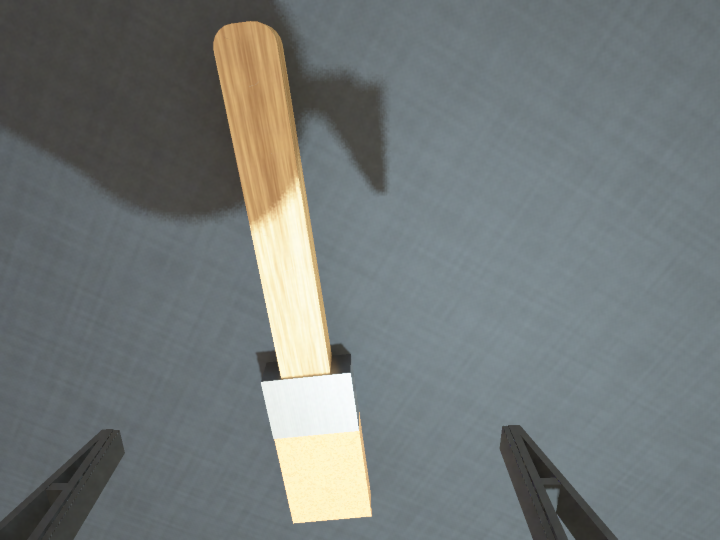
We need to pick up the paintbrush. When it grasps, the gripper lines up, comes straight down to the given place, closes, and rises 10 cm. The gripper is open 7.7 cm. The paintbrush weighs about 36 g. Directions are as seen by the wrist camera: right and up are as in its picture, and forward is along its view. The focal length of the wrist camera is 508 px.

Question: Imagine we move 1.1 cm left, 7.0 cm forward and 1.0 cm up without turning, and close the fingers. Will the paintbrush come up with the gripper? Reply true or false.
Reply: false
